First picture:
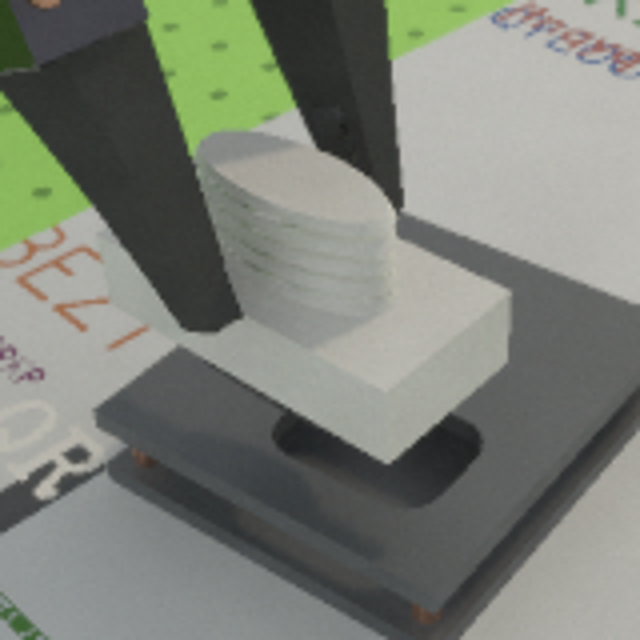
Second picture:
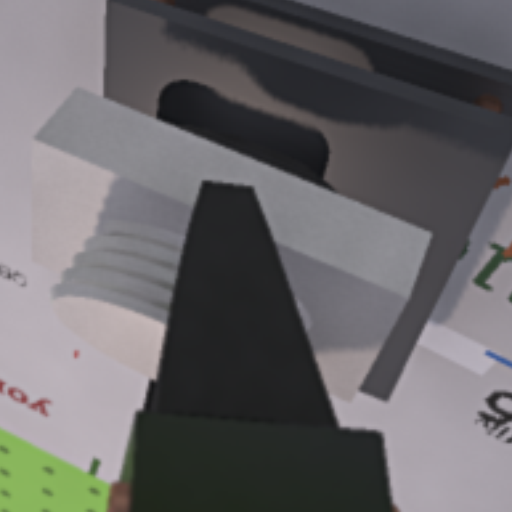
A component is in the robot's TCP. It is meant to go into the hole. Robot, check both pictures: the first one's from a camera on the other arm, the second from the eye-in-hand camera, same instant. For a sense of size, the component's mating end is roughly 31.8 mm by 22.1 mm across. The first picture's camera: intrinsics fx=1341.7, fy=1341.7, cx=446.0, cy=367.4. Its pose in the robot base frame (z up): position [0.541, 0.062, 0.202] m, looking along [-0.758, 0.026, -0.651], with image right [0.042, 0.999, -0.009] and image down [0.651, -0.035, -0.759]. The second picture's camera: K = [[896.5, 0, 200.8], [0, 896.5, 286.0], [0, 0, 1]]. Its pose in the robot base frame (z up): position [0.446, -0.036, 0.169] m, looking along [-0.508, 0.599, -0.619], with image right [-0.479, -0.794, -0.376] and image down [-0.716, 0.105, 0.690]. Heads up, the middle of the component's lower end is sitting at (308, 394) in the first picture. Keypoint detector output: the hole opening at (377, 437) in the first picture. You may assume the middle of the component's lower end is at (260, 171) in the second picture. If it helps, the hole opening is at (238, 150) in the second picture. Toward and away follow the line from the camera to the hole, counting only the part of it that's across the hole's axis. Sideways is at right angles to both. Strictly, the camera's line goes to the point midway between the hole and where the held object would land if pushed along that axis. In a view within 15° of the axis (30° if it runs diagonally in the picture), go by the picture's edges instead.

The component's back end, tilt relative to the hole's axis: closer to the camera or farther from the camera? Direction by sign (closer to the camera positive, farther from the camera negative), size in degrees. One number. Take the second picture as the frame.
-1
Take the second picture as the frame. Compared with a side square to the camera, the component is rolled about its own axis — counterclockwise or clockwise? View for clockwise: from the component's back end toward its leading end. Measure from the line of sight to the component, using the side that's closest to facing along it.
Counterclockwise
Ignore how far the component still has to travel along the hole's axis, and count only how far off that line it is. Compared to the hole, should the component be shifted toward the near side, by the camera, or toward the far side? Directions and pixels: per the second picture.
Toward the far side, 9.2 mm.
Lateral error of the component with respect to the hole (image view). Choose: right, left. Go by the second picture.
Right
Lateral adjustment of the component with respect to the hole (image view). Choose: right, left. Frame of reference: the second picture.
Left
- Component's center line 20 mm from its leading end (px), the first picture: (301, 296)
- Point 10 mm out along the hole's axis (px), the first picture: (374, 393)
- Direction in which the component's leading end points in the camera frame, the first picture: [-0.01, 0.76, 0.65]
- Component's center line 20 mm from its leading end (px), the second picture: (216, 249)
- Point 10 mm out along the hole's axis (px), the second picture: (218, 183)
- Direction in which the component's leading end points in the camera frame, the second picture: [0.39, -0.69, 0.61]
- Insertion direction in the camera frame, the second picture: [0.38, -0.69, 0.62]
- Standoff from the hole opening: 11.7 mm
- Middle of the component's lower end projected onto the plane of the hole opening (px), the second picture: (282, 131)
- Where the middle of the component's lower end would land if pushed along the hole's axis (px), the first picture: (314, 445)
